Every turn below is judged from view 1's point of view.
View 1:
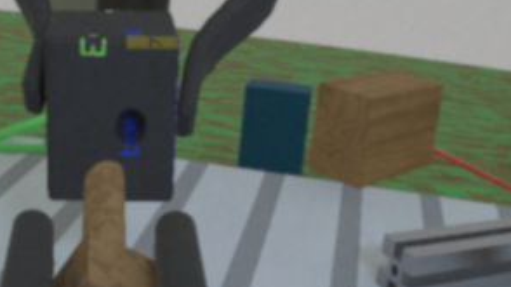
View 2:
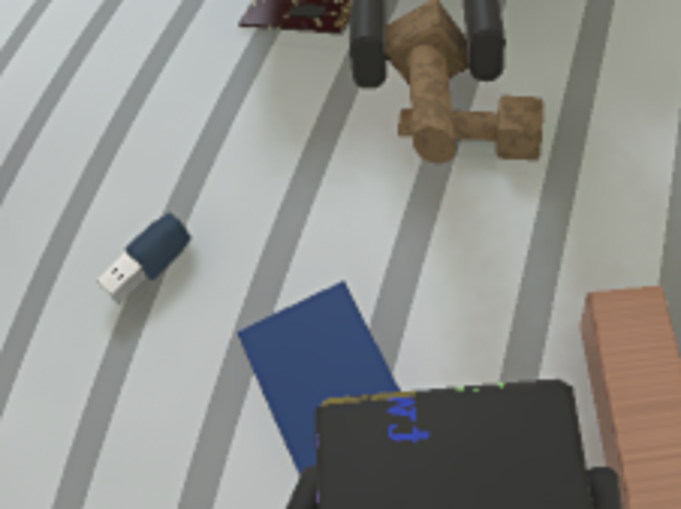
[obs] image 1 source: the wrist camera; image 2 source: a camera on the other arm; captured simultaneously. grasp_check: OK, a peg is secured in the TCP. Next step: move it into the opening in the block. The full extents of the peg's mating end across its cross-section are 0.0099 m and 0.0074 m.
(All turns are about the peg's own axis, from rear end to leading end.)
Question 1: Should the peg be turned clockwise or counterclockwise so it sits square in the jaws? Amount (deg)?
31° counterclockwise

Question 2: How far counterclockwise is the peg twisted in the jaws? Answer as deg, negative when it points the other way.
-31
